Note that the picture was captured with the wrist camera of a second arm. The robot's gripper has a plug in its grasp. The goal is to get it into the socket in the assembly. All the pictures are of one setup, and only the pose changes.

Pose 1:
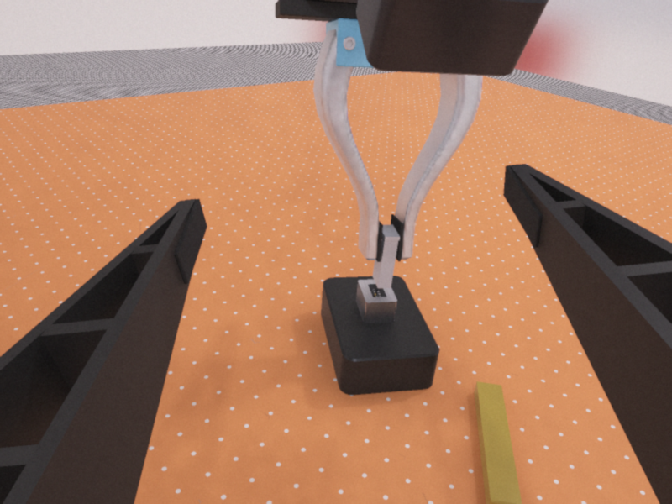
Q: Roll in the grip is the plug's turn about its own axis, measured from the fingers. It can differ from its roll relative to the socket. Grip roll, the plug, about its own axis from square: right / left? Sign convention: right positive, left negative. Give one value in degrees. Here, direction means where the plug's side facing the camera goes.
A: 0

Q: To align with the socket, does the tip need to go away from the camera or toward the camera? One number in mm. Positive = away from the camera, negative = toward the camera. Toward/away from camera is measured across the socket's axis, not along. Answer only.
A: 0.2

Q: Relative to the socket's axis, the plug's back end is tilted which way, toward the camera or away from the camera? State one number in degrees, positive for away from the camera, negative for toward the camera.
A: 1

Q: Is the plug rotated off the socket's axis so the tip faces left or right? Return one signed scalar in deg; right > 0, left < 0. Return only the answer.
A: -1

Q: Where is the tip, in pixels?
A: [381, 282]

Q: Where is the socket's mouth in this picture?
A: [377, 290]

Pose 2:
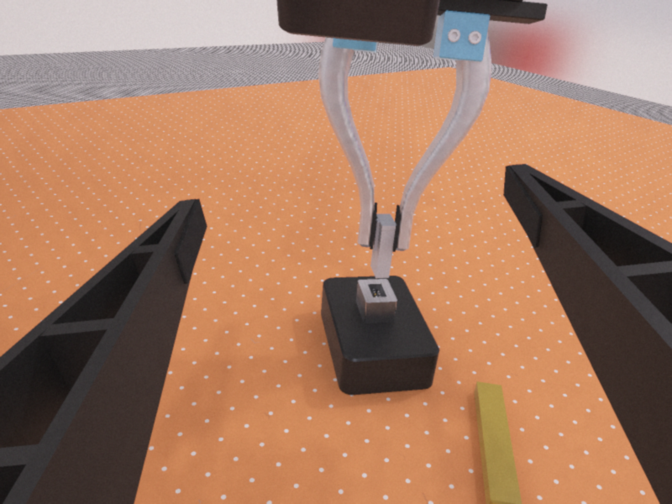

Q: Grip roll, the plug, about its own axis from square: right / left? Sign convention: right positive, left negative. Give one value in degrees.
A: 16

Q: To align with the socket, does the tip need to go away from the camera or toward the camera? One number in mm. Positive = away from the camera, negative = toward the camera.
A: 0.0

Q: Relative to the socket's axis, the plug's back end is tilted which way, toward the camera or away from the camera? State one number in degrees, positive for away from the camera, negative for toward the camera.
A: 0

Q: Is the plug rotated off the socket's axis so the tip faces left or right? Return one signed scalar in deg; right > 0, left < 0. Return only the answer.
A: 0

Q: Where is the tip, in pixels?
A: [379, 272]

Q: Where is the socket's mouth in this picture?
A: [377, 290]

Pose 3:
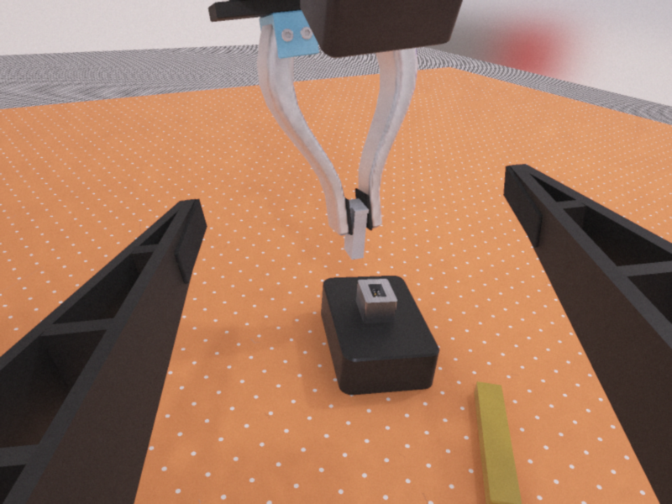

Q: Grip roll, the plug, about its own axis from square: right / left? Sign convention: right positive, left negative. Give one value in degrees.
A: 0

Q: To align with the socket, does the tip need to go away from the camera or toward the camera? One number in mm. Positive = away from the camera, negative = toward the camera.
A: -18.9

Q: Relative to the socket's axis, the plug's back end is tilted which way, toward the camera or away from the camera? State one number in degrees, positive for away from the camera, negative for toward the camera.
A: -3

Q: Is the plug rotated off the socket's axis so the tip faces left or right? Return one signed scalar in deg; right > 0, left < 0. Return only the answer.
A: 1

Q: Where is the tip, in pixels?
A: [353, 253]

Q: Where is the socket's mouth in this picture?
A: [377, 290]

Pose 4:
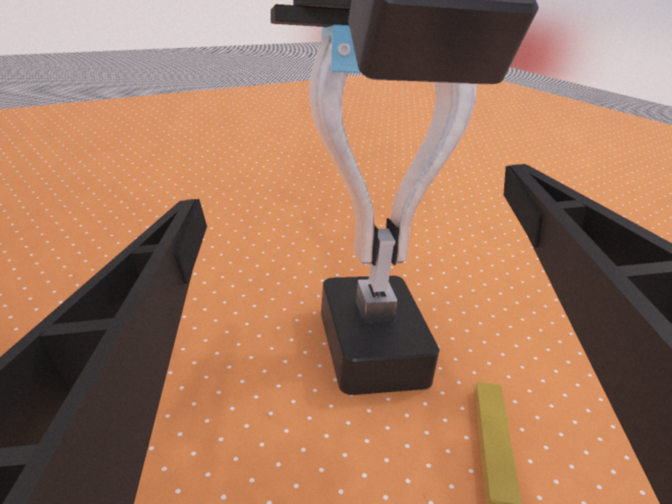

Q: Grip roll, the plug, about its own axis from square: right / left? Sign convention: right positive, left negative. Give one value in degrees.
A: 0

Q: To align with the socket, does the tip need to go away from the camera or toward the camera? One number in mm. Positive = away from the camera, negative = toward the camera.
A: 0.0

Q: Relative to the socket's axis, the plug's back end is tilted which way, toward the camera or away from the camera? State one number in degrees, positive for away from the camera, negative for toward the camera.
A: 0

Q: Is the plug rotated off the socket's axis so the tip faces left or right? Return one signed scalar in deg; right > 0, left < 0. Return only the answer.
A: 0

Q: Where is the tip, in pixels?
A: [377, 285]

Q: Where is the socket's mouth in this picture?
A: [377, 290]
